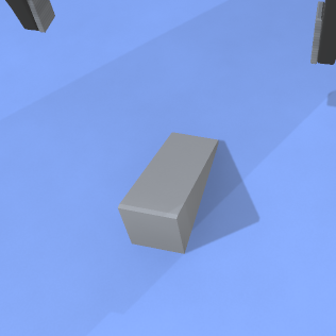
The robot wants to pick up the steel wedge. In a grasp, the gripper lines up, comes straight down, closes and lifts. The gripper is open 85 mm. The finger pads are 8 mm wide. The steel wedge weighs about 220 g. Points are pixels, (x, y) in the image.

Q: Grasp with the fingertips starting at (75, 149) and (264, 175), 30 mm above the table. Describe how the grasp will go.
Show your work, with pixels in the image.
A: Way in: clear.
Between the pads: nothing. They close 7 mm short of it.
Answer: The fingers miss it, and close on air.
